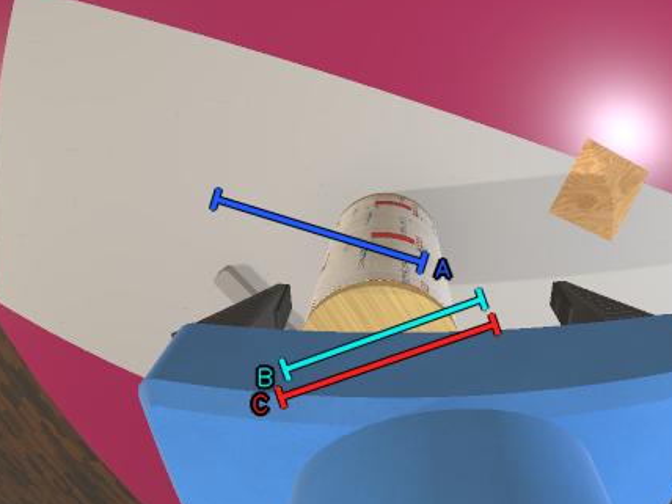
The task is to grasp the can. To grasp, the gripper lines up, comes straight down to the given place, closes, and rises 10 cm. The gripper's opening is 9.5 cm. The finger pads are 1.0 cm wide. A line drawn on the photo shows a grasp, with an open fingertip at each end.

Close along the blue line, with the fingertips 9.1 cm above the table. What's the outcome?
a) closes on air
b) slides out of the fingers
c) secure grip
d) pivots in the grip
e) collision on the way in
e
